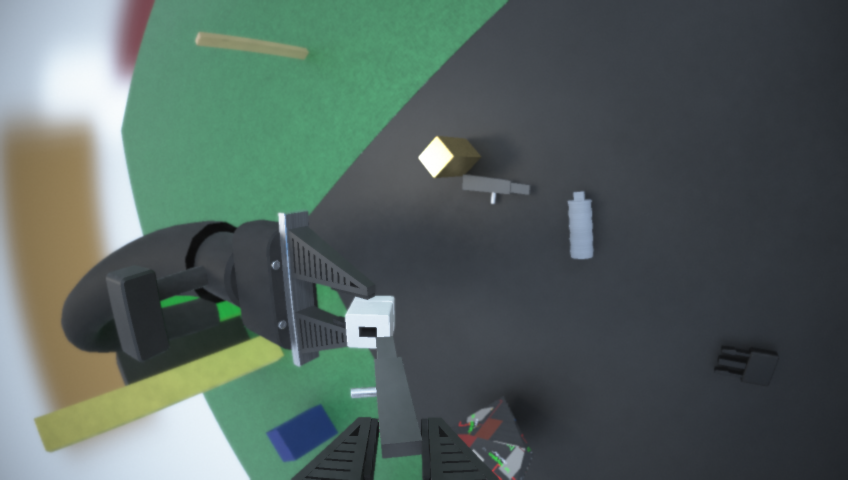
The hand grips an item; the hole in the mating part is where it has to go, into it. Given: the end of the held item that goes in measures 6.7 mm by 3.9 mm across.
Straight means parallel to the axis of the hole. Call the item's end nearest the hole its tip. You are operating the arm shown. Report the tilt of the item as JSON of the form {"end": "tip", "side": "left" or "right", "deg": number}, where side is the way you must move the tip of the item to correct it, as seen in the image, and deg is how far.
{"end": "tip", "side": "right", "deg": 13}
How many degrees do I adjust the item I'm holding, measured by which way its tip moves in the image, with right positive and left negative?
13°
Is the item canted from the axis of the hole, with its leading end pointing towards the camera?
yes
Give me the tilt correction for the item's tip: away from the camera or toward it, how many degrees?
Away from the camera, 6°
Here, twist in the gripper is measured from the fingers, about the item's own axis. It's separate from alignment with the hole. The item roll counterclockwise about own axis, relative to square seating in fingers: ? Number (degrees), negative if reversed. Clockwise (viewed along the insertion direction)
-1
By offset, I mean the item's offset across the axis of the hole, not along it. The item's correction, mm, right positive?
-7 mm
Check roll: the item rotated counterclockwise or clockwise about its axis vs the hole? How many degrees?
0 degrees
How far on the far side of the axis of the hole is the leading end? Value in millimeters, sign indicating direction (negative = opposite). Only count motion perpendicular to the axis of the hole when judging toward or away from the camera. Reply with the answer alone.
-4
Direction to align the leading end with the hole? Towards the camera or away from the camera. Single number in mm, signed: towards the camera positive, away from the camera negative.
-4
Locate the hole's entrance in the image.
[367, 332]
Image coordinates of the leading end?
[384, 340]
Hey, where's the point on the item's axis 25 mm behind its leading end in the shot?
[391, 384]
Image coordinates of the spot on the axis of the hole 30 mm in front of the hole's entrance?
[354, 368]
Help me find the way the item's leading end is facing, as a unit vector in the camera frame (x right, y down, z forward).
[-0.17, -0.37, 0.91]
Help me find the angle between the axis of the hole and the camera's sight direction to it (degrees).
27
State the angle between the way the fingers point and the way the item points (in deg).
13
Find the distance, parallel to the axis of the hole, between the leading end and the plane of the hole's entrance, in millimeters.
11 mm
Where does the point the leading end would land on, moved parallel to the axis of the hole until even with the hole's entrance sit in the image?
[387, 328]
